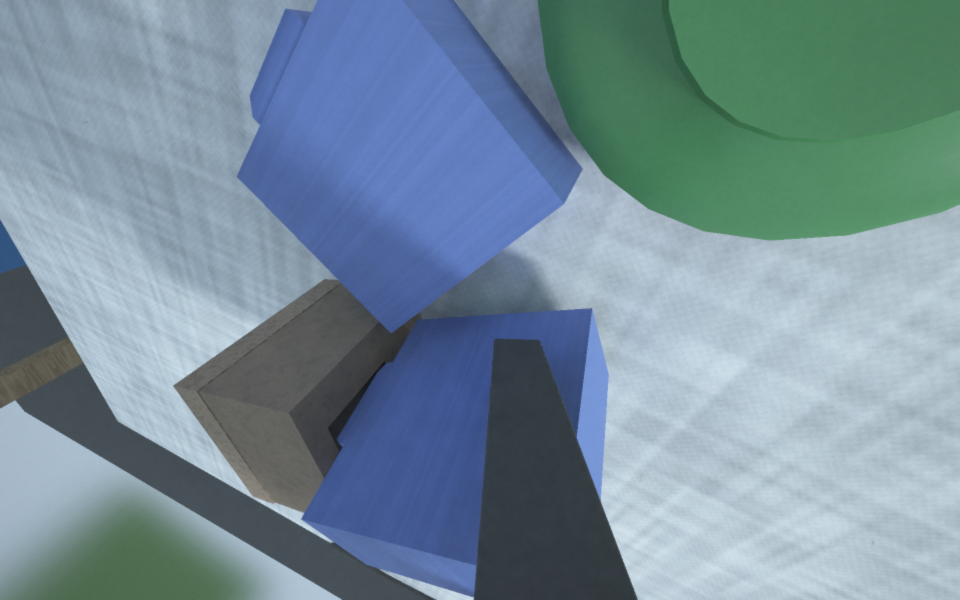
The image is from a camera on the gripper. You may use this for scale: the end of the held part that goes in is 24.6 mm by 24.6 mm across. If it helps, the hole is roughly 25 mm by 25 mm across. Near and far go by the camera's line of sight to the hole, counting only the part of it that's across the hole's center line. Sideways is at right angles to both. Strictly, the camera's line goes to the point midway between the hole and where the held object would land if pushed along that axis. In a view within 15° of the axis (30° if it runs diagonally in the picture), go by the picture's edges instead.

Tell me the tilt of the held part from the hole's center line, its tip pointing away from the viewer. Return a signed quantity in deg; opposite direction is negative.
8

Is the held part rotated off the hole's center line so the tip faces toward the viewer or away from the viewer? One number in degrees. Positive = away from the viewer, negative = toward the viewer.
8

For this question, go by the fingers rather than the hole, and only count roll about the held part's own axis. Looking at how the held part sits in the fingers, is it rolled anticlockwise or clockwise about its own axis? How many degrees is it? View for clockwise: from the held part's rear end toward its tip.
10 deg anticlockwise

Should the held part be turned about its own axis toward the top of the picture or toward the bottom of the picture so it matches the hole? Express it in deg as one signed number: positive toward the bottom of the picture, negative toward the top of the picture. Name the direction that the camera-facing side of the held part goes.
-10

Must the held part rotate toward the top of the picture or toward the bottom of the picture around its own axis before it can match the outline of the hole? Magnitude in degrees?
10 deg up

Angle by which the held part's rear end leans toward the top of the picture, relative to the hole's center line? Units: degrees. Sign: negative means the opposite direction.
6

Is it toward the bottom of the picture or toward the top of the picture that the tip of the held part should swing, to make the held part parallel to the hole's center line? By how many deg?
6 deg up

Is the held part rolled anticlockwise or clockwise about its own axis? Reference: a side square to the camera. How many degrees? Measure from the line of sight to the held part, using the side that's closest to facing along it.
29 deg clockwise

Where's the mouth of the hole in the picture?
[371, 423]

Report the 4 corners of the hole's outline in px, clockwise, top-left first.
[384, 360], [404, 420], [357, 490], [327, 428]

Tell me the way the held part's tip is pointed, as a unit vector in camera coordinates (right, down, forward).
[-0.89, 0.08, 0.44]

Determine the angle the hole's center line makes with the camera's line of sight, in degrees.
56

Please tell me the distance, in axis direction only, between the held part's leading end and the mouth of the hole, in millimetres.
2

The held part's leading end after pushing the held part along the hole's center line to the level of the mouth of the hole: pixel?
[371, 423]
